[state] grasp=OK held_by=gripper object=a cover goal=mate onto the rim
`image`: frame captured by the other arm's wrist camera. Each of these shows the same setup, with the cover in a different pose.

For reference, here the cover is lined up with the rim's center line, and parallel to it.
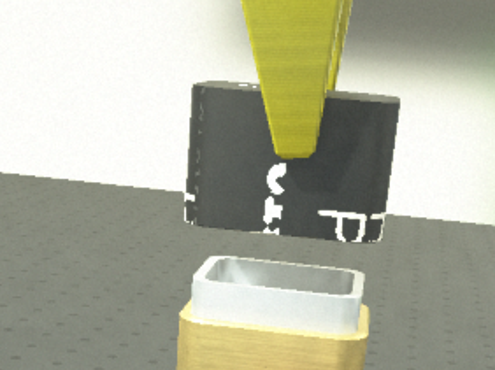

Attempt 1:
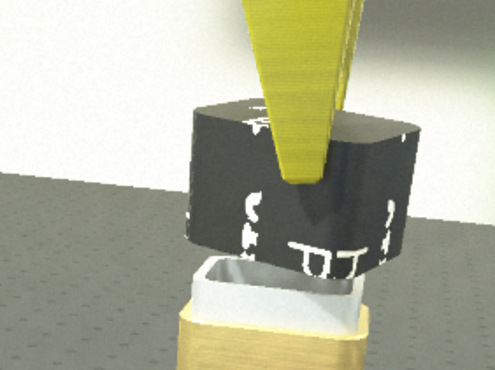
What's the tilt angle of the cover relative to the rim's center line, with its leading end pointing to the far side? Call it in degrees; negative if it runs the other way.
5.2
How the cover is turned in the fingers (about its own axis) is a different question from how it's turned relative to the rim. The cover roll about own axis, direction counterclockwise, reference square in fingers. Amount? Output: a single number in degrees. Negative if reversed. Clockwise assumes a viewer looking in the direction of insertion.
-23.6
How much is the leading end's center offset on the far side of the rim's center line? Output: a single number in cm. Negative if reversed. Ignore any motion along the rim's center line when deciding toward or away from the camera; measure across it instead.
0.16
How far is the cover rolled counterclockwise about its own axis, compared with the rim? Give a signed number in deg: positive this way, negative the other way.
-23.7
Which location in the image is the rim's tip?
(281, 275)
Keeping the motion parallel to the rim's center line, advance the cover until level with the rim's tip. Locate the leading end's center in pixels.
(290, 275)

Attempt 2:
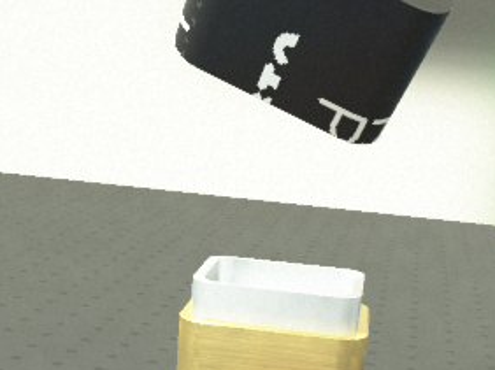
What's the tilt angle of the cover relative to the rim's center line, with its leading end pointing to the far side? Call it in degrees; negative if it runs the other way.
29.5
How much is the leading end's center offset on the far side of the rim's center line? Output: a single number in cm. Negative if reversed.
-2.02
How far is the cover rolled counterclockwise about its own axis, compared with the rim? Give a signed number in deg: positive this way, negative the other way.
-1.5
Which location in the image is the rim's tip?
(281, 275)
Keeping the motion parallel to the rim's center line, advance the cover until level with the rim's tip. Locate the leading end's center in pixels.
(269, 293)

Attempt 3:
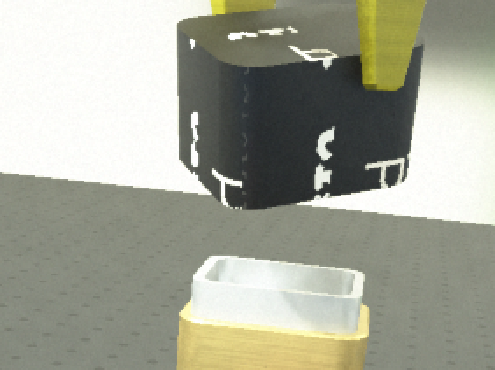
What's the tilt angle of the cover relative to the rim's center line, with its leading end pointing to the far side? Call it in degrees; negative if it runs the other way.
16.0
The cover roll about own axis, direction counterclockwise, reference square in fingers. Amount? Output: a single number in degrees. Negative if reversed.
-15.4
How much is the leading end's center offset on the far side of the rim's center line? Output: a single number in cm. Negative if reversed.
-0.62
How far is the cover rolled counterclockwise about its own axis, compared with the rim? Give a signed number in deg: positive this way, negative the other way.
32.1
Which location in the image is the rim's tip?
(281, 275)
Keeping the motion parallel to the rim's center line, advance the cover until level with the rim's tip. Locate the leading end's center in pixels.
(280, 280)

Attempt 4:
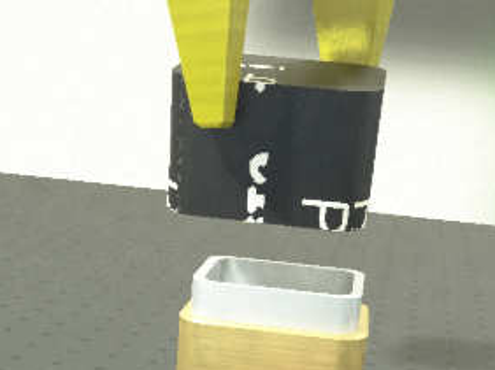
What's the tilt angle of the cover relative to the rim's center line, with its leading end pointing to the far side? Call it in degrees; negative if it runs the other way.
7.4
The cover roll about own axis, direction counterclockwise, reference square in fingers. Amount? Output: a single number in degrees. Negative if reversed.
31.3
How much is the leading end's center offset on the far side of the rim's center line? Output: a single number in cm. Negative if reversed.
0.00
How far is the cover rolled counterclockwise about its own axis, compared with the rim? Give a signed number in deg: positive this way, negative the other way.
0.0
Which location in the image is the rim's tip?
(281, 275)
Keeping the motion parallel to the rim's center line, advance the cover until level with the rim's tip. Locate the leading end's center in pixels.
(265, 274)

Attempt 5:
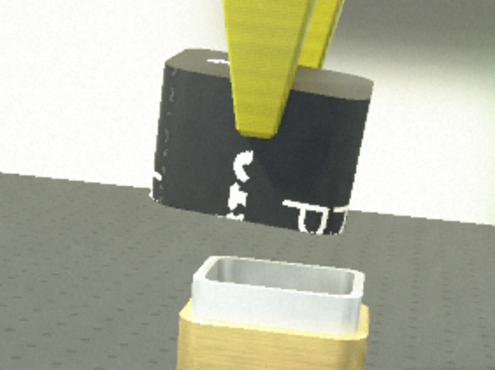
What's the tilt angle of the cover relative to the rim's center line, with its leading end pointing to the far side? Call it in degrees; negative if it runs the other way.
6.7
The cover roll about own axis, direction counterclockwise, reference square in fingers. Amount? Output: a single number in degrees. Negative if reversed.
4.3
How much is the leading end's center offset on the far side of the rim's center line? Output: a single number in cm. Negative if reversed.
0.36
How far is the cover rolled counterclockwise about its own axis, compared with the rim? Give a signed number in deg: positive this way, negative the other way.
0.3
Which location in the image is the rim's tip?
(281, 275)
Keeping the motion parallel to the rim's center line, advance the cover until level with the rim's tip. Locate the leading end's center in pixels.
(247, 269)

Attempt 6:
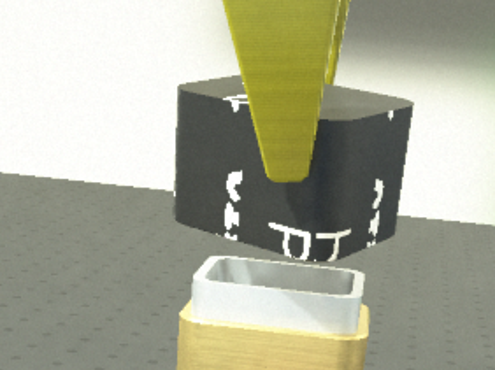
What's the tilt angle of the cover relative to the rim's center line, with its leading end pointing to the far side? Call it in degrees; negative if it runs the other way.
7.1
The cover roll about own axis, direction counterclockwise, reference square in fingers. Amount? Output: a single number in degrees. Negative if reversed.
-28.7
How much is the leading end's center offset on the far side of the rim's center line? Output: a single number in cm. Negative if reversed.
-0.34
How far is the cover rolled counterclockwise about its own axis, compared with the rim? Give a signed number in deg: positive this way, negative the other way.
-28.7
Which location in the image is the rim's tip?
(281, 275)
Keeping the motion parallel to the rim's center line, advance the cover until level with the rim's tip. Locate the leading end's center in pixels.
(278, 278)
